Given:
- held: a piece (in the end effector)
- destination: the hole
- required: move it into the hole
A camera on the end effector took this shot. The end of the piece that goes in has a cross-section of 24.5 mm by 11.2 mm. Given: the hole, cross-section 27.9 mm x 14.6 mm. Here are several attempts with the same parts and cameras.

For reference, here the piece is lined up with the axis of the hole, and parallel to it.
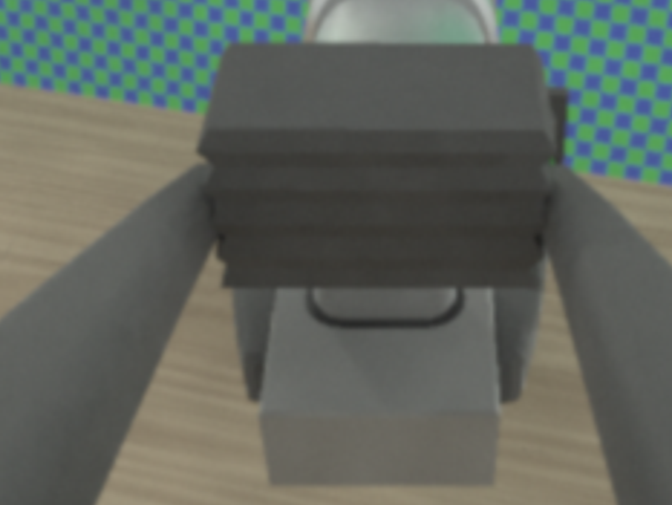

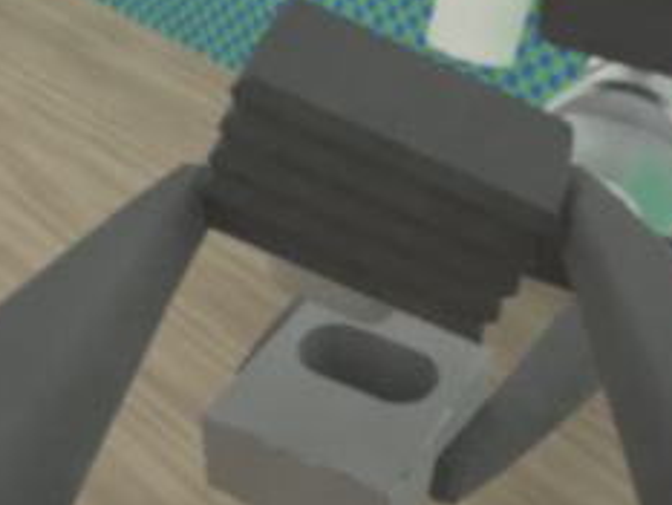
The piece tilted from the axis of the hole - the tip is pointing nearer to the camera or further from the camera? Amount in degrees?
10° further
